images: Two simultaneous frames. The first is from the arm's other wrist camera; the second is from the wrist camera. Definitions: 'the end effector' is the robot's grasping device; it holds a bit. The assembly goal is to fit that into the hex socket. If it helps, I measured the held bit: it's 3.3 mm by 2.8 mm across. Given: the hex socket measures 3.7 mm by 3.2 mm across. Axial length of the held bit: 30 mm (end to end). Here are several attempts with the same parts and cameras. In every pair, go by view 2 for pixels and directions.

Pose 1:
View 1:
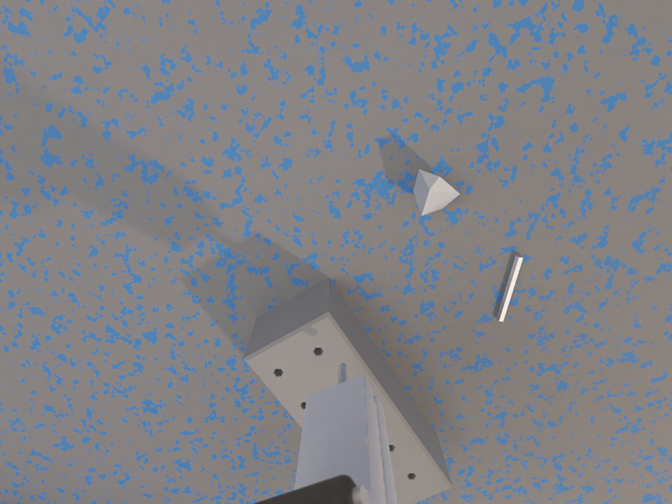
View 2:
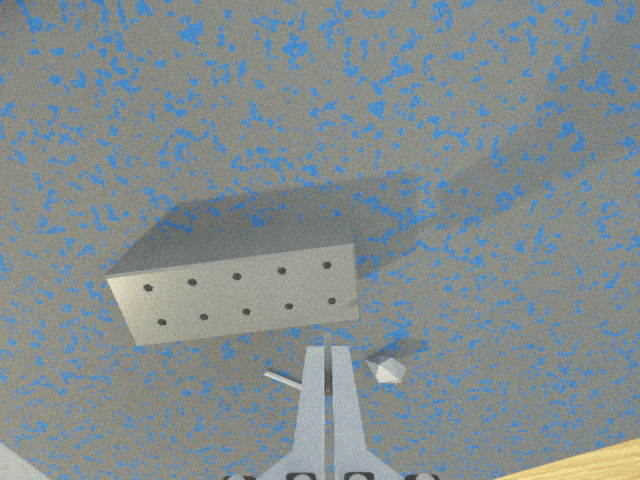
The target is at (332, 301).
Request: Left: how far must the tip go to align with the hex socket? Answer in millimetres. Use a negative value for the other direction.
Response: -3.1
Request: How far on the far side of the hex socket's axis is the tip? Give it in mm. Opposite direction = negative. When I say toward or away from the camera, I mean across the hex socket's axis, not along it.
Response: 8.3
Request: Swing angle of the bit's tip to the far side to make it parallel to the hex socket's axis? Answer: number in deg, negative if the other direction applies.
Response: -2
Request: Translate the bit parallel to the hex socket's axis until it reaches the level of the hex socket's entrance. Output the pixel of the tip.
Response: (326, 318)

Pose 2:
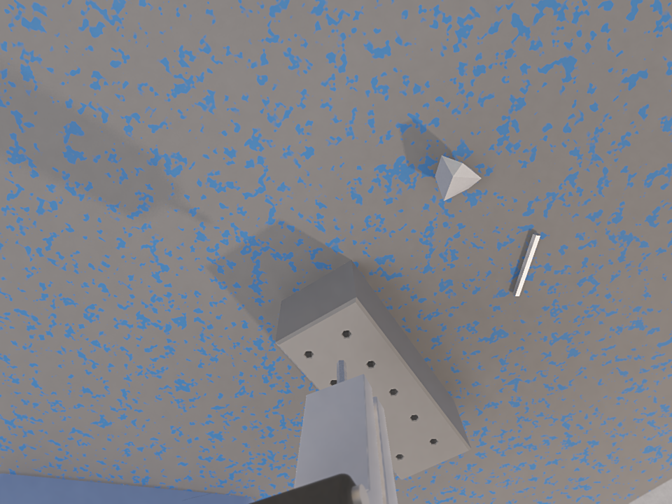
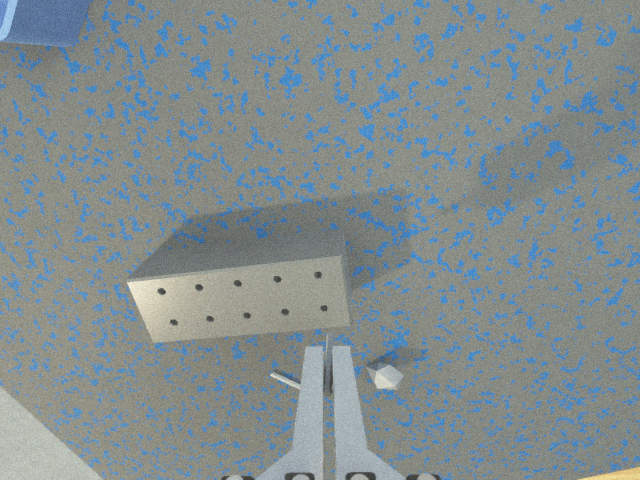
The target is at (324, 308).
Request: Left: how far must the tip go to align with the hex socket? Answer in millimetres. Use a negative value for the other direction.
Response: 3.6
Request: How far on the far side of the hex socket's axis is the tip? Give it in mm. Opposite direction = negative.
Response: -1.6
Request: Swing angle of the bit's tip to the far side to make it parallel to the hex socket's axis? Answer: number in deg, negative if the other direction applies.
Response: -1
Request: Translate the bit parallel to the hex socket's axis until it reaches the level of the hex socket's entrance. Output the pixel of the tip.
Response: (332, 306)

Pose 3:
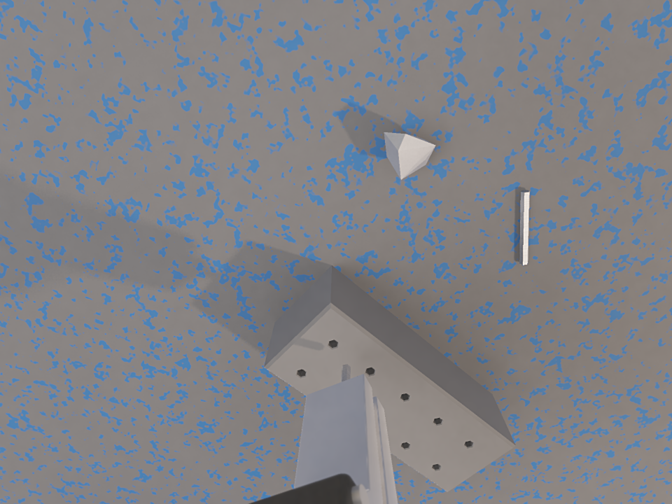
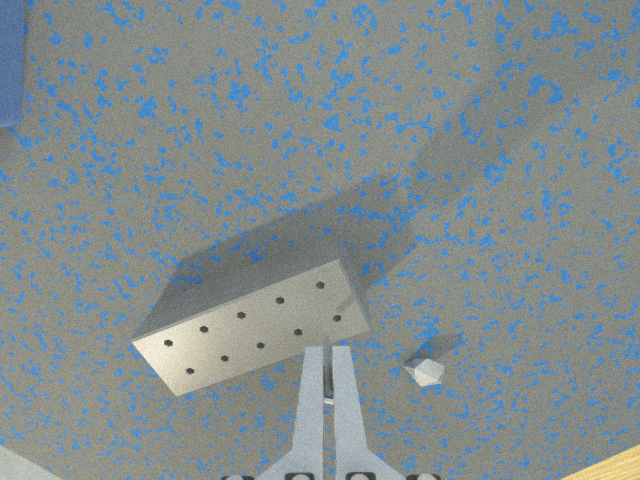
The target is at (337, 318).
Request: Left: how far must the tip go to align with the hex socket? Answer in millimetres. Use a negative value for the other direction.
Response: -5.4
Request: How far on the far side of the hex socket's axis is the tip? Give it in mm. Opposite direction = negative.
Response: 2.4
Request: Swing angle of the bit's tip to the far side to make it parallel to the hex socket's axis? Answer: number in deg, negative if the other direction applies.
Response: -2
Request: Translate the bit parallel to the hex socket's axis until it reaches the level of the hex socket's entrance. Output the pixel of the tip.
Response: (324, 323)

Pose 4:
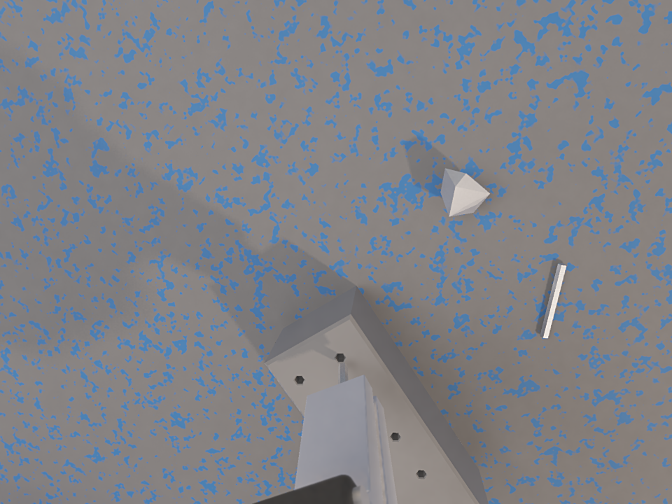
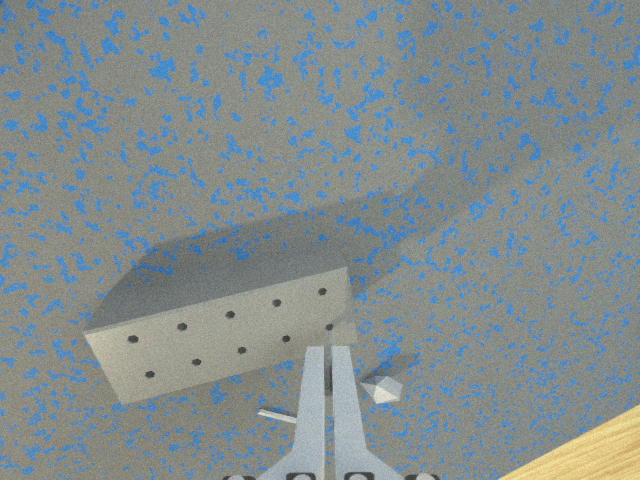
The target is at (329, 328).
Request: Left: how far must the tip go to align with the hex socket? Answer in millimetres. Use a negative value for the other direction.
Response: -1.7
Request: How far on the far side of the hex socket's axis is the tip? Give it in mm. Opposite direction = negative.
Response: 0.1
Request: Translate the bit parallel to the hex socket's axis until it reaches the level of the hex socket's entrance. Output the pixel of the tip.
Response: (325, 329)

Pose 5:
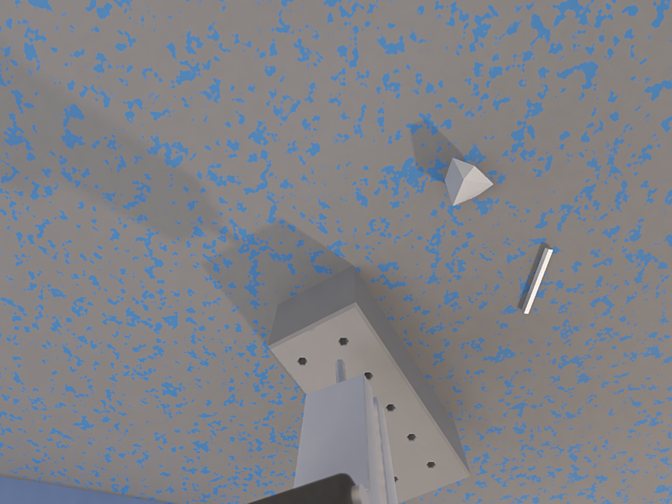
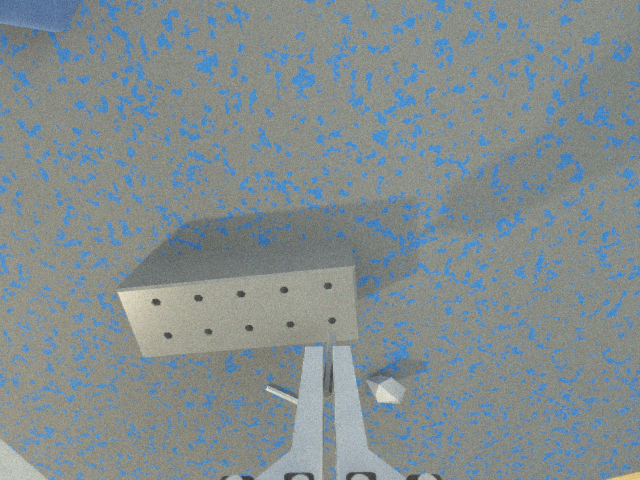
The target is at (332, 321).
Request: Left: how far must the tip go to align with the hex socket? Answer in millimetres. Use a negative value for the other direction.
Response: -0.2
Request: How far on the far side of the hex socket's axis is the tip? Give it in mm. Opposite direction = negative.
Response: -1.6
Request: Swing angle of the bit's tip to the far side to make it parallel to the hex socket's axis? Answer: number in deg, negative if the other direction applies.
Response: 1
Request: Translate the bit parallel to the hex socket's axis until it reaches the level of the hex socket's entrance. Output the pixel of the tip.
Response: (331, 318)

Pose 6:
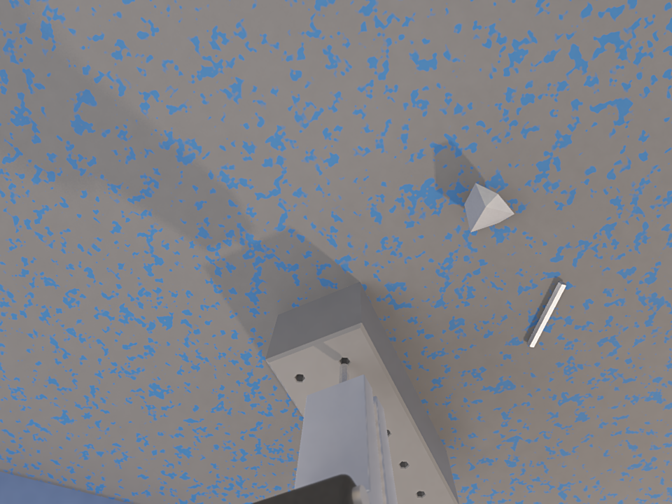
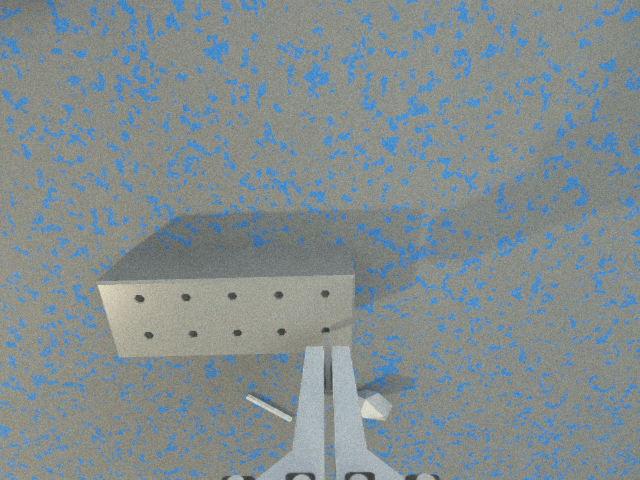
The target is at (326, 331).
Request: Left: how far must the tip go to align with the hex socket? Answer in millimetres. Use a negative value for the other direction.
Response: 0.0
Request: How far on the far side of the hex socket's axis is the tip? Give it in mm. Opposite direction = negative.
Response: -0.1
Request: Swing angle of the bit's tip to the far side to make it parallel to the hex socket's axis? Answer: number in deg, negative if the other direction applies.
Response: 0
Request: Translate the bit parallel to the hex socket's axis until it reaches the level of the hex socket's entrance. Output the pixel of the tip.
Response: (326, 331)
